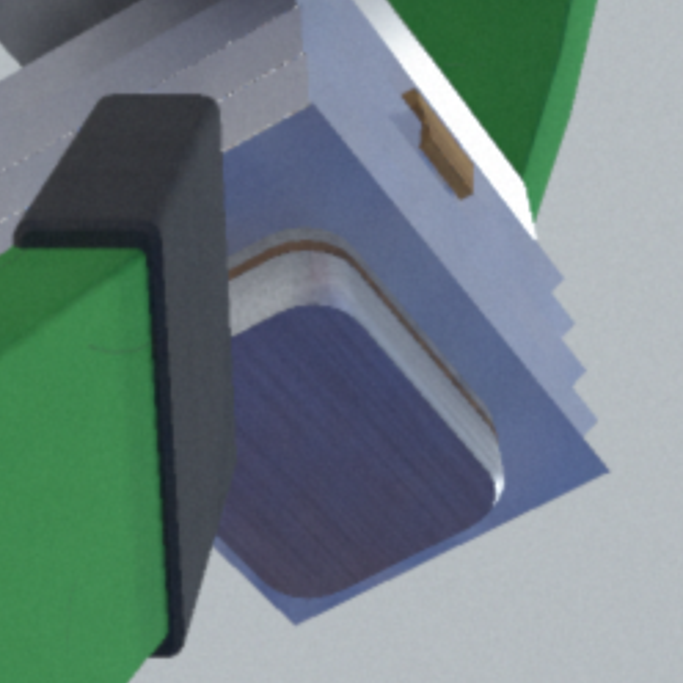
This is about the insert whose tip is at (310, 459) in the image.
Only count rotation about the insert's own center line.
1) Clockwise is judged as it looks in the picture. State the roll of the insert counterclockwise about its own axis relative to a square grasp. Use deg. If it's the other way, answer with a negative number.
19.3
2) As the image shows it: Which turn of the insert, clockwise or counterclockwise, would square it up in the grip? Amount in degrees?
clockwise, 19.3 degrees
